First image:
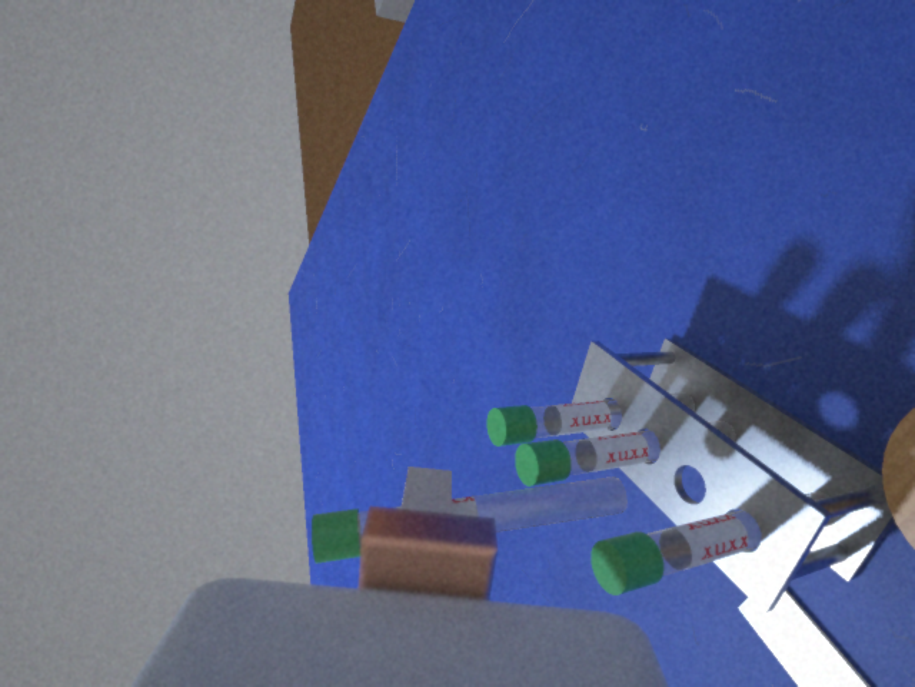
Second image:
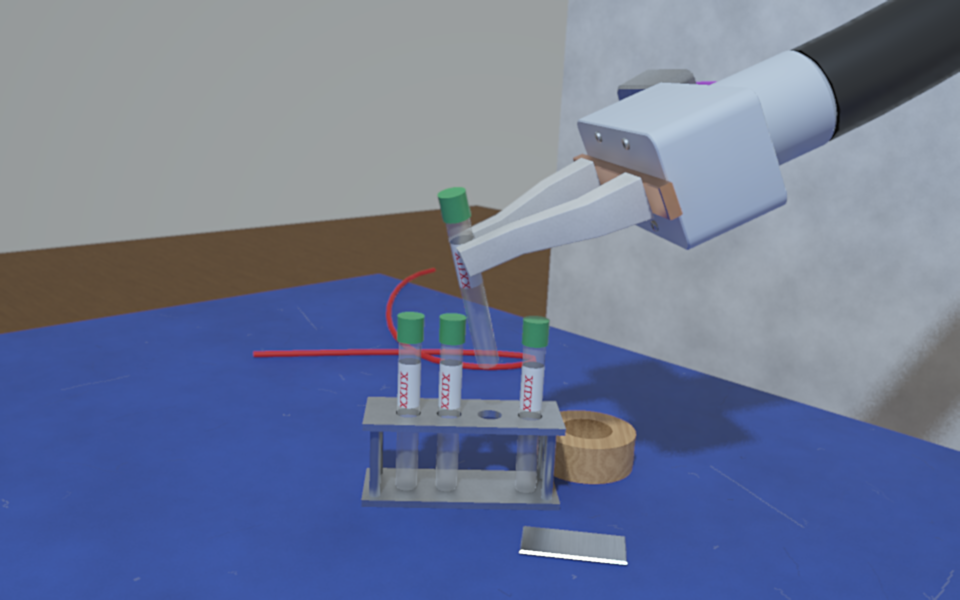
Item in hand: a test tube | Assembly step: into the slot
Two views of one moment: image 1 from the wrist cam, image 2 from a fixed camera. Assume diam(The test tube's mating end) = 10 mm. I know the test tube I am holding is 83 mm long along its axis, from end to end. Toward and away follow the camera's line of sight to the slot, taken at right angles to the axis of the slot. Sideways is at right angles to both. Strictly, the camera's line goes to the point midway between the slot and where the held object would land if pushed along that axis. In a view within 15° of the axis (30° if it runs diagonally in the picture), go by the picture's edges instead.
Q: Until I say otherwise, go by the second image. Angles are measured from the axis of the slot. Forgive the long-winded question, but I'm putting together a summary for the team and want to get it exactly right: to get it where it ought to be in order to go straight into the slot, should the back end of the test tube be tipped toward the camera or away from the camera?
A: Away
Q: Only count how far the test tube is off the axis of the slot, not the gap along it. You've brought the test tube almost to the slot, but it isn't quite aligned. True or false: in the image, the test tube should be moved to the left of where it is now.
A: False
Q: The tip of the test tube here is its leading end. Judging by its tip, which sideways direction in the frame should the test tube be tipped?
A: Left
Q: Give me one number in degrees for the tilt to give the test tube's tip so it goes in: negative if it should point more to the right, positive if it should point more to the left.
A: +13°
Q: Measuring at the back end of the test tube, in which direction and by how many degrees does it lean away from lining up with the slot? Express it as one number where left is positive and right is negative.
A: +13°
